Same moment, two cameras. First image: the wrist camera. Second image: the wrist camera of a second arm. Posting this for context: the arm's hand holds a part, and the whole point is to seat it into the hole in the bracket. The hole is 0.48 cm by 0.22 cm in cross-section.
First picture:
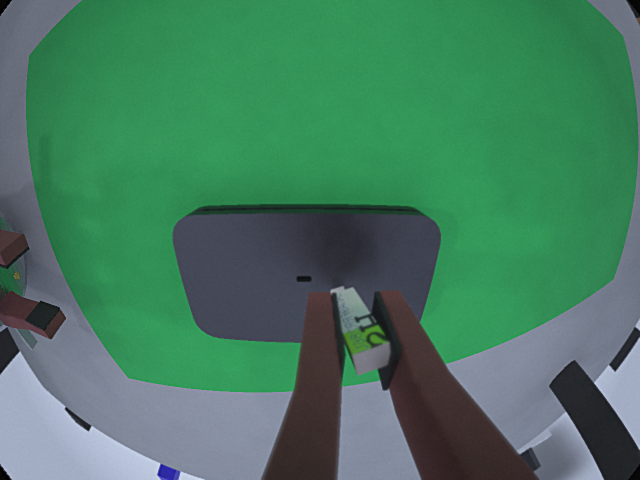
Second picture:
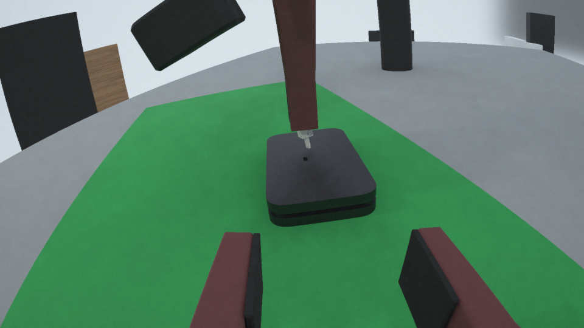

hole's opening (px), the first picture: (304, 279)
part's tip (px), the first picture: (337, 290)
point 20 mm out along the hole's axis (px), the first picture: (301, 322)
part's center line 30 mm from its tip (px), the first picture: (369, 353)
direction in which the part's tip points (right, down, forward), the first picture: [-0.16, -0.25, 0.96]
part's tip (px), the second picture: (308, 147)
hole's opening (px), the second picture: (305, 158)
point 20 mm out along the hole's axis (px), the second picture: (301, 123)
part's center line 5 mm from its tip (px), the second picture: (306, 139)
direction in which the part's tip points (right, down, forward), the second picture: [0.24, 0.92, 0.31]
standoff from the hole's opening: 2 mm
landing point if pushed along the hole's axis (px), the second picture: (308, 150)
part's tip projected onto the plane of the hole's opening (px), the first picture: (336, 287)
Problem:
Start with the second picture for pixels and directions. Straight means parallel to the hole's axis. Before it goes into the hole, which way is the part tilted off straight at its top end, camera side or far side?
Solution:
Far side
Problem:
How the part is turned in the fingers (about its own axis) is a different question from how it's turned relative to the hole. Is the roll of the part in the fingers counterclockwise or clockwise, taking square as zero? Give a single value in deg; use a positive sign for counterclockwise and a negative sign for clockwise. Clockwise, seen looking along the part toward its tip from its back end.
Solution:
15
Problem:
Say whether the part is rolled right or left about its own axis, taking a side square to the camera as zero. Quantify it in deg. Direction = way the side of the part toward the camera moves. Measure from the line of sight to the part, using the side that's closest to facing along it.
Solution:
Hard to tell from this view: somewhere between 19° left and 40° right. I'd look again from closer, or from another side.
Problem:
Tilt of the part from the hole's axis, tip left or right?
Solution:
right
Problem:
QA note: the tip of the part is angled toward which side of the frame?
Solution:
Right
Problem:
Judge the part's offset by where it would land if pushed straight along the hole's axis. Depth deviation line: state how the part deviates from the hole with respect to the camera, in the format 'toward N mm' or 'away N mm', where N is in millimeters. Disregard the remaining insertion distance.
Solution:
away 10 mm
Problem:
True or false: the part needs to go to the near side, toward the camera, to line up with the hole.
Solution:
True
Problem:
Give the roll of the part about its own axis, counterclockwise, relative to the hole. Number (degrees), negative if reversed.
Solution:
14
